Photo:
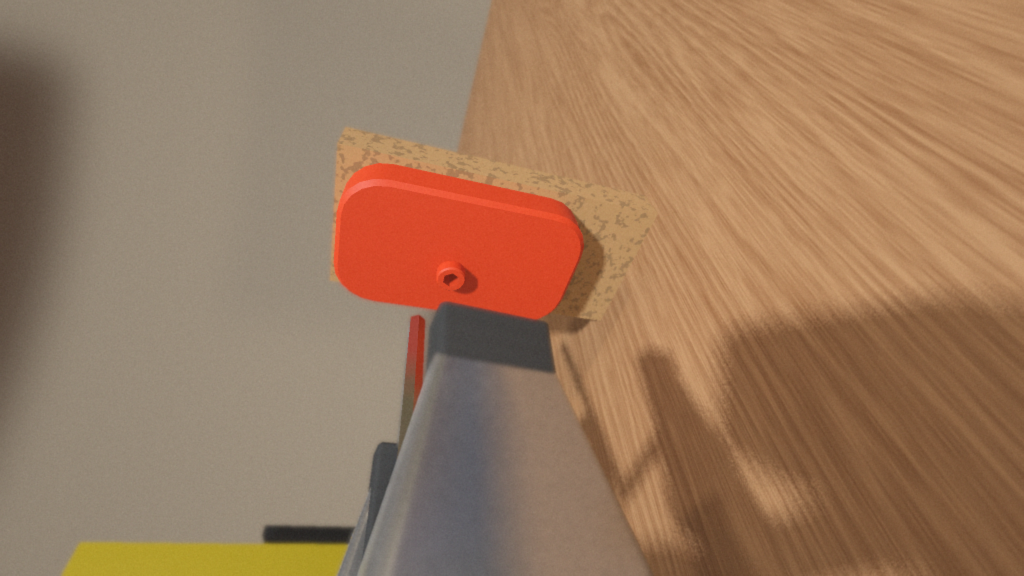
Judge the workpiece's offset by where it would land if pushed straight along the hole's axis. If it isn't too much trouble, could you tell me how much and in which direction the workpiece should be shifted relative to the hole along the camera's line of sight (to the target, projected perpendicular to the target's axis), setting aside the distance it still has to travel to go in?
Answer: 1.2 mm toward the camera

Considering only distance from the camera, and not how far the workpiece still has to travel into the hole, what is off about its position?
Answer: It is too far from the camera

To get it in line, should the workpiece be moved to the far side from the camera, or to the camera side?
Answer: To the camera side, 1.2 mm.

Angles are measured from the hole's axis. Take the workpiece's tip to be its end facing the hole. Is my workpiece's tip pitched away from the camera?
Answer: Yes.

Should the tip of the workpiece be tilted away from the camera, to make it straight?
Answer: No

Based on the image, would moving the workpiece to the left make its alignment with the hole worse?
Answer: Yes

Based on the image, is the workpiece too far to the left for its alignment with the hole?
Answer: Yes
